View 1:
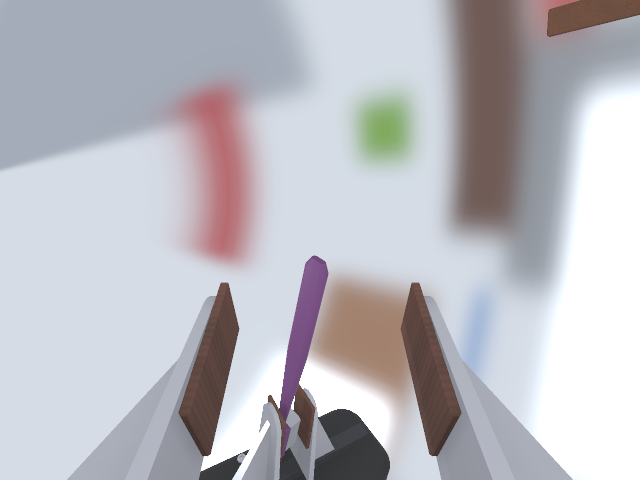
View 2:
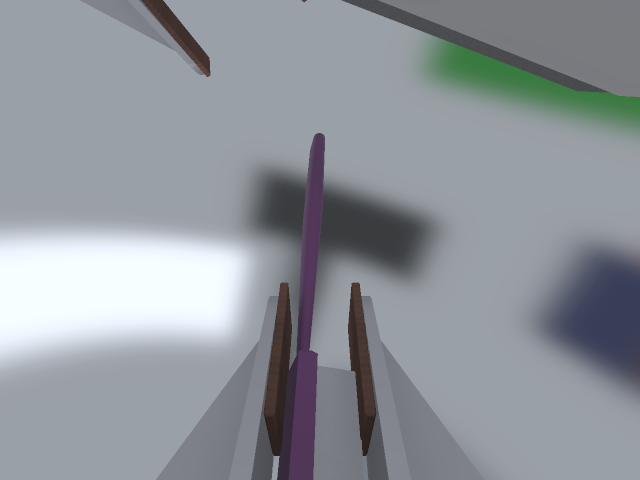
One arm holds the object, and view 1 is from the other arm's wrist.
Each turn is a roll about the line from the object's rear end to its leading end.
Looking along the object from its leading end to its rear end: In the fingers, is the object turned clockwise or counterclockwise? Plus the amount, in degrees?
16° counterclockwise
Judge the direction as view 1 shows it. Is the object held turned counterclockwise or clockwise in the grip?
Counterclockwise
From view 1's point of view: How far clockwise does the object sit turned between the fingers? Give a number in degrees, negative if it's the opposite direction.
-16
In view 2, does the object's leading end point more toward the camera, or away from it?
Away
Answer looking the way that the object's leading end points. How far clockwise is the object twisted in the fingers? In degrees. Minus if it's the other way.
16
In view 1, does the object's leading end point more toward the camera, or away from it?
Toward
